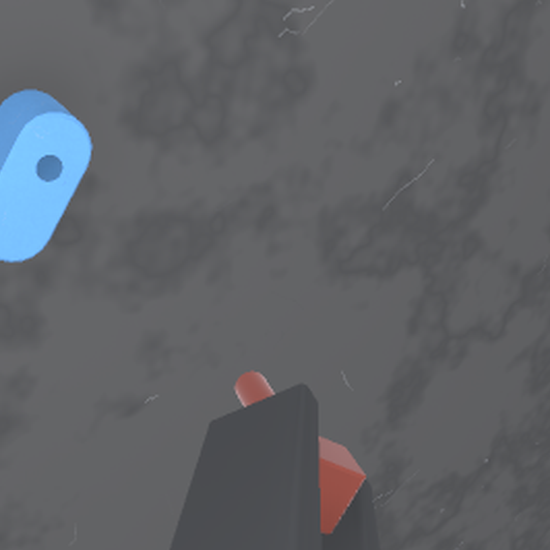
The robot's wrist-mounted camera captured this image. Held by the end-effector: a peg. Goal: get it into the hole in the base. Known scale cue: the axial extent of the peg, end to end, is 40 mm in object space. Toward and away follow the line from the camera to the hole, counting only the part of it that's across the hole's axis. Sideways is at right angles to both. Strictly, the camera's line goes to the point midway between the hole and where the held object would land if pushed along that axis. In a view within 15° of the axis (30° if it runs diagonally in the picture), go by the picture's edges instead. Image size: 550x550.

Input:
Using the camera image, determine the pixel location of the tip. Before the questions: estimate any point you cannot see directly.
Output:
(250, 386)
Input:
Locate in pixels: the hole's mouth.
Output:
(49, 168)
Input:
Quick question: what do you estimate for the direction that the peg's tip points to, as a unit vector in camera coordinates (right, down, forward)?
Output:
[-0.32, -0.47, 0.82]
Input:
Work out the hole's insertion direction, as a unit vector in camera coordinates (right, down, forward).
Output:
[-0.56, -0.57, 0.60]
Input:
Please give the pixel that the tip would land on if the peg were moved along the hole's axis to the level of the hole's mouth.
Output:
(77, 207)
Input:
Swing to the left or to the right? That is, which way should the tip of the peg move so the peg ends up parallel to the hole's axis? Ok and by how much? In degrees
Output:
left, 6°
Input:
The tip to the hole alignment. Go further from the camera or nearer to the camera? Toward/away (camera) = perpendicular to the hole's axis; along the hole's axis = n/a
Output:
nearer
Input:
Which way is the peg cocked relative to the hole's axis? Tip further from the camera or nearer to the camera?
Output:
further
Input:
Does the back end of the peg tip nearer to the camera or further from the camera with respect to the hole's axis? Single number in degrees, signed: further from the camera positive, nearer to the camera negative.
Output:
-19
